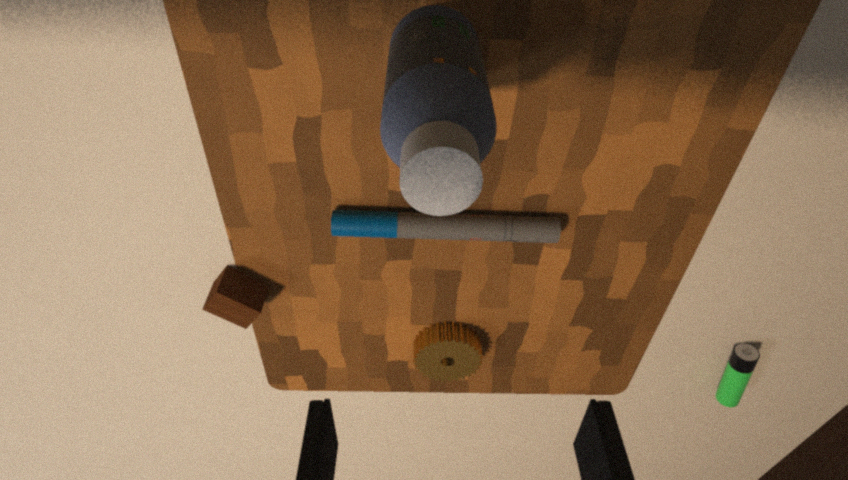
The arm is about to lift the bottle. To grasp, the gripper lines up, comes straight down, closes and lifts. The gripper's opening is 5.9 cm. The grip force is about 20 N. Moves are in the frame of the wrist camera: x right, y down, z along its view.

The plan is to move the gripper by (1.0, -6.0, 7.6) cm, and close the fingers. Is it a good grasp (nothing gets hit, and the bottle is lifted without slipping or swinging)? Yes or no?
No

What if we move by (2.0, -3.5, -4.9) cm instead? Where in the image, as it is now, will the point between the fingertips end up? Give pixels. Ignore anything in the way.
(615, 301)

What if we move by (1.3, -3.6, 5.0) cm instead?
(488, 263)

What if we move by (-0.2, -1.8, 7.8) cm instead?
(440, 306)

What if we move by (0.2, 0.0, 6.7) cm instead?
(451, 358)

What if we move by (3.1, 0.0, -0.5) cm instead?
(596, 429)

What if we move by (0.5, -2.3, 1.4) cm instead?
(473, 318)
